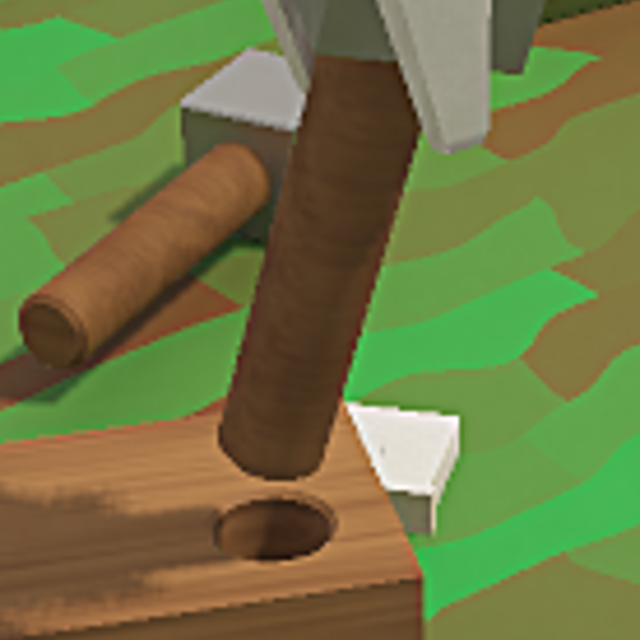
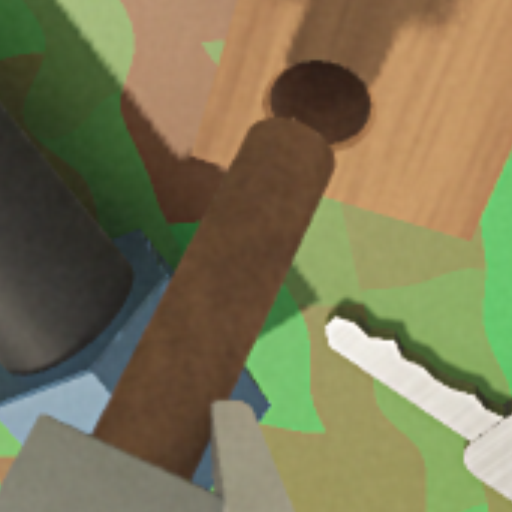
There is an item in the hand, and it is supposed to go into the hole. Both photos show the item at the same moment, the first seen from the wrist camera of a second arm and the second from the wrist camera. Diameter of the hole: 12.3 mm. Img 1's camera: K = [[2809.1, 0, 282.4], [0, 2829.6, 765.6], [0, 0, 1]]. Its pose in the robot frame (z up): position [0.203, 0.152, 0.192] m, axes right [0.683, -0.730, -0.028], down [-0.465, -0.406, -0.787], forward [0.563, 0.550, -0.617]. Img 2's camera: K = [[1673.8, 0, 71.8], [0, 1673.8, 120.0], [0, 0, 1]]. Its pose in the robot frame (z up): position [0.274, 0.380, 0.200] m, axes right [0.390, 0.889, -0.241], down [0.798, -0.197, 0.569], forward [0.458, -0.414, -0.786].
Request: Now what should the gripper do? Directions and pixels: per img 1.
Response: Tilt the item's tail end 14° left and 6° away from the camera, pivoting on its leading end. Shift the item 2 mm away from the camera. Then guide it straight in.
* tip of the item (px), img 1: (268, 452)
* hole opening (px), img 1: (271, 524)
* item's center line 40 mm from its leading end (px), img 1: (365, 109)
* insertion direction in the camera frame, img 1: [0.03, 0.79, 0.62]
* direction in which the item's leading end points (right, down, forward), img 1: [-0.22, 0.70, 0.68]
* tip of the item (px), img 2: (293, 146)
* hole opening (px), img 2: (319, 106)
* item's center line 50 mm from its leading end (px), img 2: (121, 496)
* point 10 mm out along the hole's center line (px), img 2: (308, 155)
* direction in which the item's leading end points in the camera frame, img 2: [0.42, -0.68, 0.61]
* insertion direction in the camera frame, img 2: [0.24, -0.57, 0.79]
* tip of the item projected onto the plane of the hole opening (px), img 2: (304, 98)
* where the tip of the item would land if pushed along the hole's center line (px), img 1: (271, 535)
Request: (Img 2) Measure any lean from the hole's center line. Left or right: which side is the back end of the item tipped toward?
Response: Left
